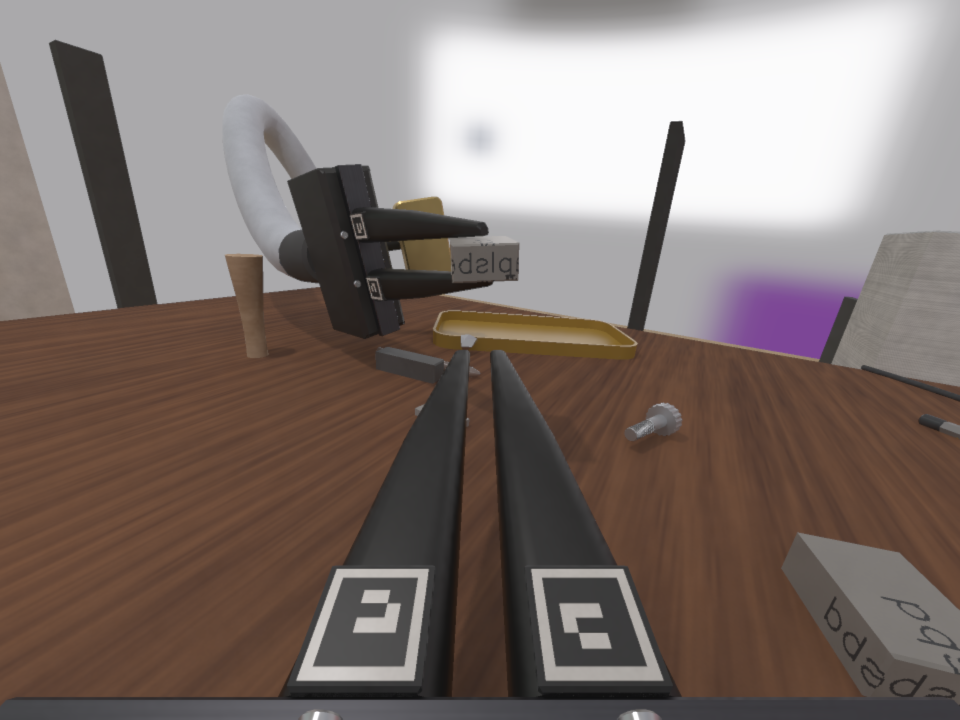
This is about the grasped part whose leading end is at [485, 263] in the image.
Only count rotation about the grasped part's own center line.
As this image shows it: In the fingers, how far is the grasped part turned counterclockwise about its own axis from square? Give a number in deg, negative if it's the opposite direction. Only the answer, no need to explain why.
-7
